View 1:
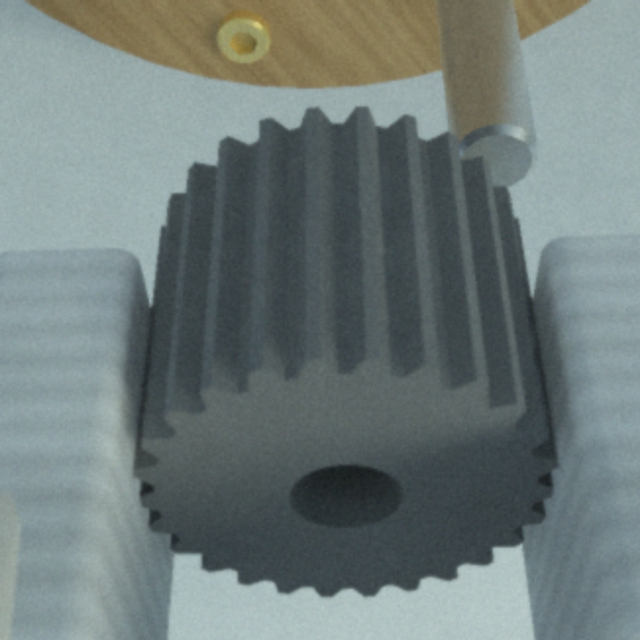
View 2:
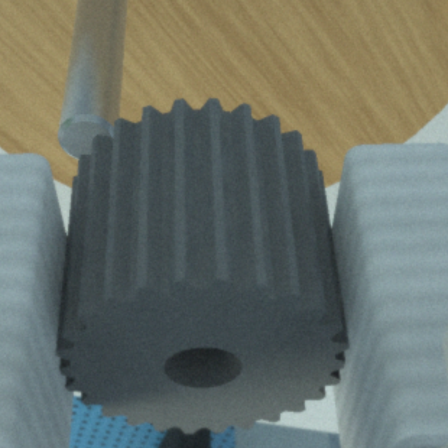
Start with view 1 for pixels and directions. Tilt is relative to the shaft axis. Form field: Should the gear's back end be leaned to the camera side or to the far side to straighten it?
The back end should be leaned 4° to the far side.
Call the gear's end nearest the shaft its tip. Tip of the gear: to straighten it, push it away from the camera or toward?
Toward
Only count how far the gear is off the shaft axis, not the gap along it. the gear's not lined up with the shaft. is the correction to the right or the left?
to the right
